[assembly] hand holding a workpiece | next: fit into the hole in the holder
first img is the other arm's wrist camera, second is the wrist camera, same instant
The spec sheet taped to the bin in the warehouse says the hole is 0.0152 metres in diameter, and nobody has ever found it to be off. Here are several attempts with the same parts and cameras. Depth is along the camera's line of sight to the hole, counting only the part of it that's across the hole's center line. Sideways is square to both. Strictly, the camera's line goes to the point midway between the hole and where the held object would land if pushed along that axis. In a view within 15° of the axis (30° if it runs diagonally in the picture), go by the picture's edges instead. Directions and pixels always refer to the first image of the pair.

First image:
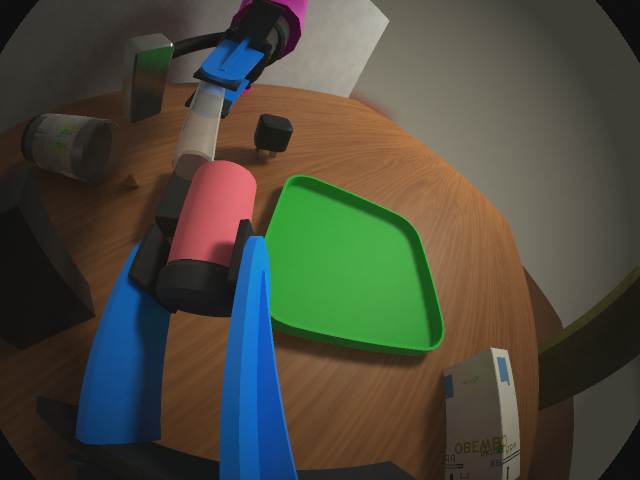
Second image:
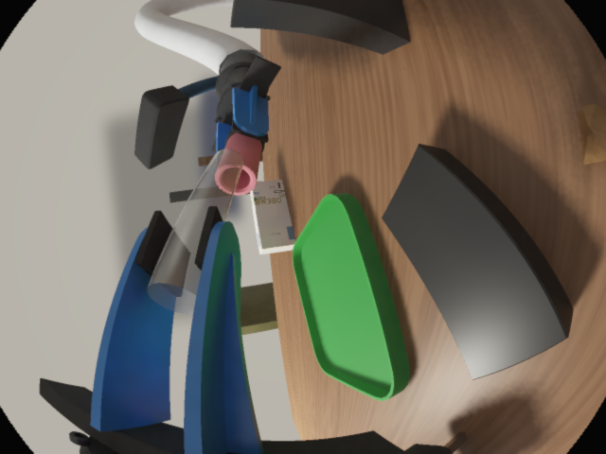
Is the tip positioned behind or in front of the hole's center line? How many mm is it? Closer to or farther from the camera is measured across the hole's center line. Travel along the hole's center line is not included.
in front, 0.5 mm
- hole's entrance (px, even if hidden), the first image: [225, 183]

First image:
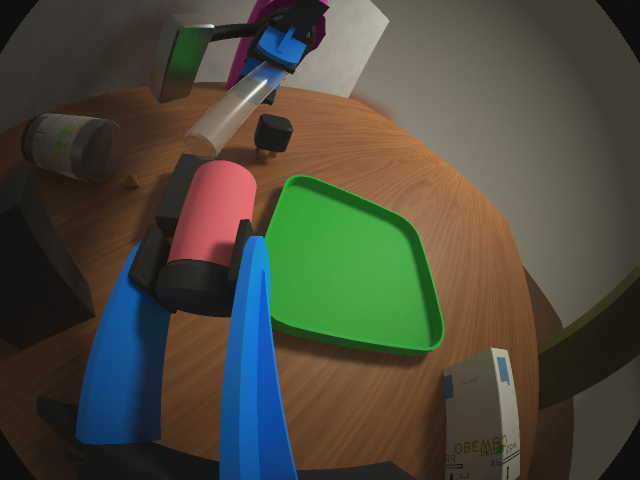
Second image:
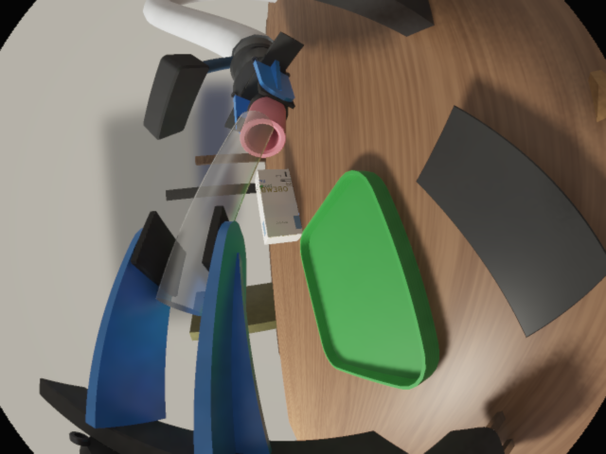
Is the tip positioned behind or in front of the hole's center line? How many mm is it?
in front, 0.2 mm
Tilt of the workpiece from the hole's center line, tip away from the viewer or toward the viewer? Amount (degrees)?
away, 16.2°
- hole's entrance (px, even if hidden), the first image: [225, 183]

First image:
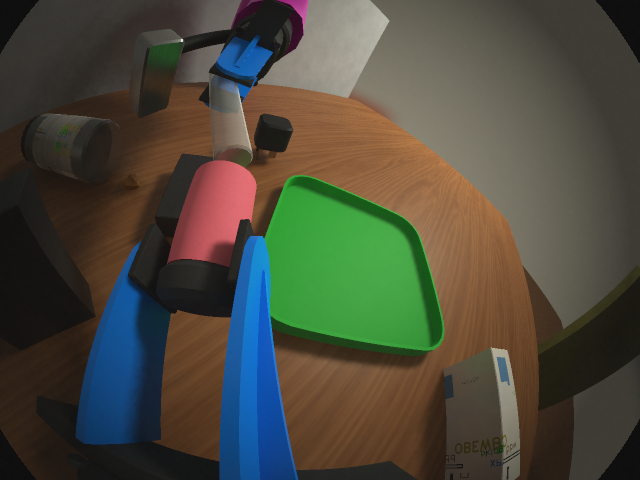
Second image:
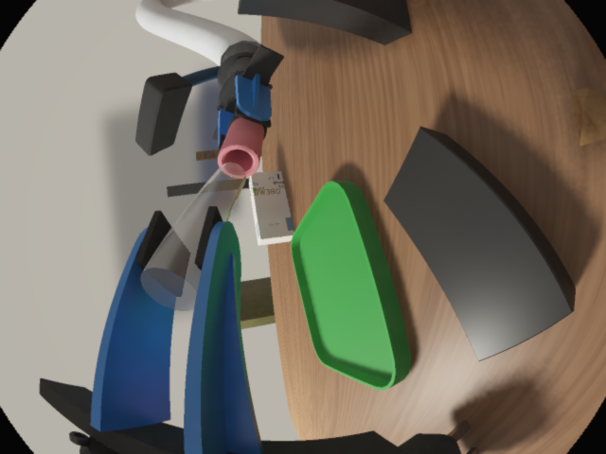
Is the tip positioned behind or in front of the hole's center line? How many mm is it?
in front, 1.8 mm
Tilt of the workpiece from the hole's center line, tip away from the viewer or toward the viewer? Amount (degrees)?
away, 2.0°
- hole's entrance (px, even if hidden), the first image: [225, 183]

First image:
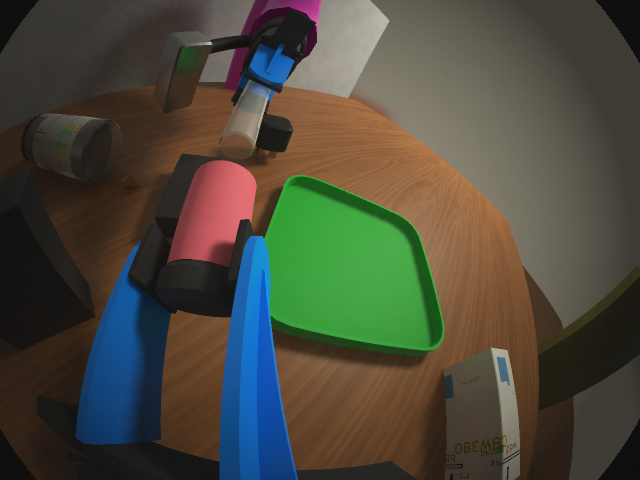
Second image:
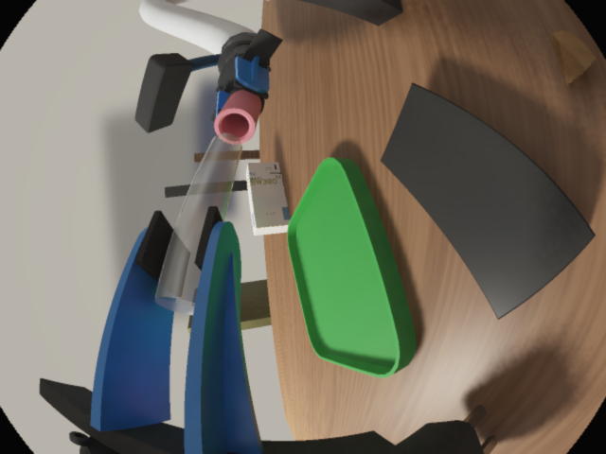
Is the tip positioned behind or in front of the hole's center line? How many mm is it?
0.0 mm
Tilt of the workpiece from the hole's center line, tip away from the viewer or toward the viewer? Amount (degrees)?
0.0°
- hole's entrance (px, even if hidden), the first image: [225, 183]

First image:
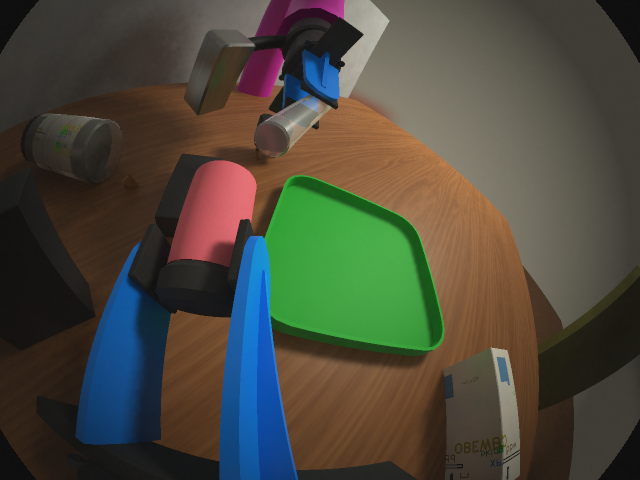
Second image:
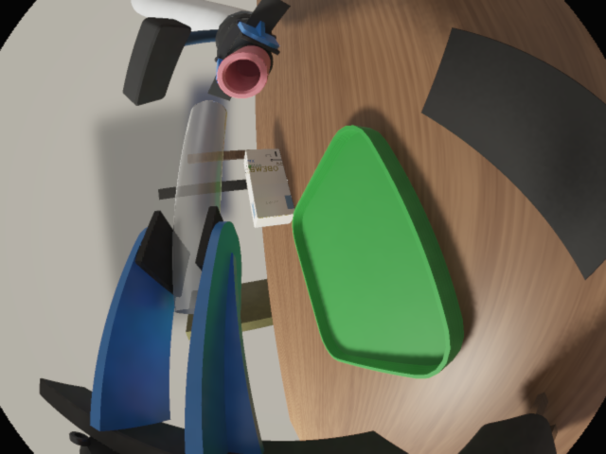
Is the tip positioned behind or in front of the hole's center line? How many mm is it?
in front, 9.8 mm
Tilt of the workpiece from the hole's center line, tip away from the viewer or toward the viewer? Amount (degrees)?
toward, 6.1°
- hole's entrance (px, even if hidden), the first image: [225, 183]

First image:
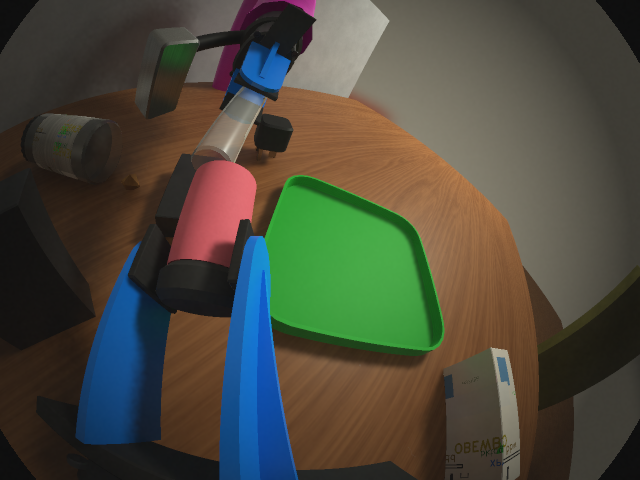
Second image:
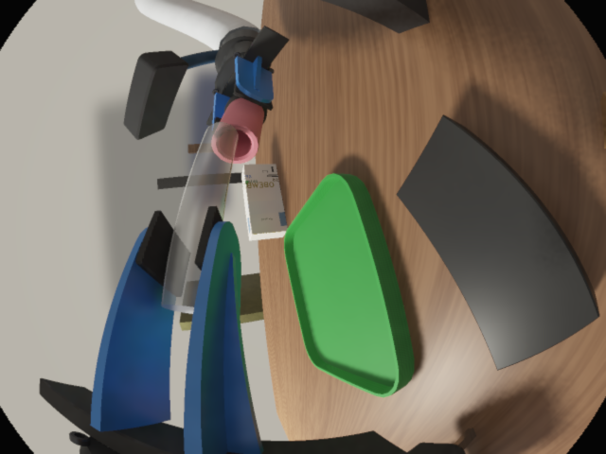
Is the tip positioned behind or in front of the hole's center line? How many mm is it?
in front, 4.8 mm
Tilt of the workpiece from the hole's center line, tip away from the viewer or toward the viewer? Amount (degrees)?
toward, 1.1°
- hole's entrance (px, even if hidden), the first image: [225, 183]
